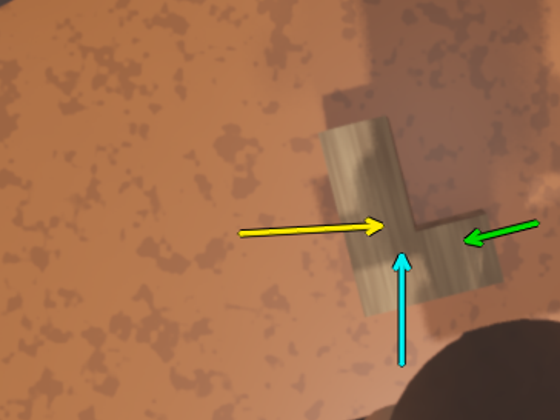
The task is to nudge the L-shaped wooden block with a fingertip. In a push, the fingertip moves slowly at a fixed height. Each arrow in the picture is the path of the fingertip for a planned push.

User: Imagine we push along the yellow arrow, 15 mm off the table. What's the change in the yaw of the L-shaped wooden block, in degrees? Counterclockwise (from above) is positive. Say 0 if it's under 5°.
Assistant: 0
